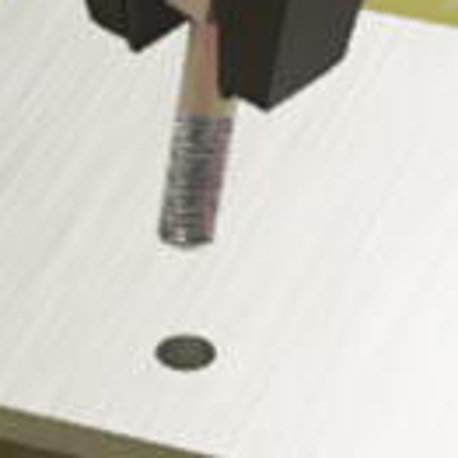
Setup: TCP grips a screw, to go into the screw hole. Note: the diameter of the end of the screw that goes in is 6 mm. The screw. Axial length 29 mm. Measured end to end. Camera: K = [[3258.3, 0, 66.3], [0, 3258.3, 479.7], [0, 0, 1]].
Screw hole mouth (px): (185, 352)
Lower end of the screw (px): (184, 238)
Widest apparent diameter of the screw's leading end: 61 px
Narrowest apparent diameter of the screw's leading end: 27 px
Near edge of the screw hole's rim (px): (185, 372)
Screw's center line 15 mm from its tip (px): (209, 94)
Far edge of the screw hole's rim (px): (186, 333)
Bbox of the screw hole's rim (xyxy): [154, 333, 217, 372]
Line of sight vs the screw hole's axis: 53°
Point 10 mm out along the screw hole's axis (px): (187, 270)
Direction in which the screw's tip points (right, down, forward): [-0.13, 0.84, 0.52]
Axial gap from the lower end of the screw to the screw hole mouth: 15.5 mm
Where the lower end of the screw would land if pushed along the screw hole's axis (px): (183, 367)
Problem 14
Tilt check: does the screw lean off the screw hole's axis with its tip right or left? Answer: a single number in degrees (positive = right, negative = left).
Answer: -8
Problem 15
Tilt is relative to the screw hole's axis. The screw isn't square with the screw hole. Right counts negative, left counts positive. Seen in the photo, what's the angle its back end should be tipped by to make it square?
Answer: 8°
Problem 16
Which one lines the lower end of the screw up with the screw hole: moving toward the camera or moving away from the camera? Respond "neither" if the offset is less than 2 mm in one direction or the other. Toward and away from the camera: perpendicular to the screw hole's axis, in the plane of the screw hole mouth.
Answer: Away
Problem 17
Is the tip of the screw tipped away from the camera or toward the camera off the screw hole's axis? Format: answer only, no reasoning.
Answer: Toward
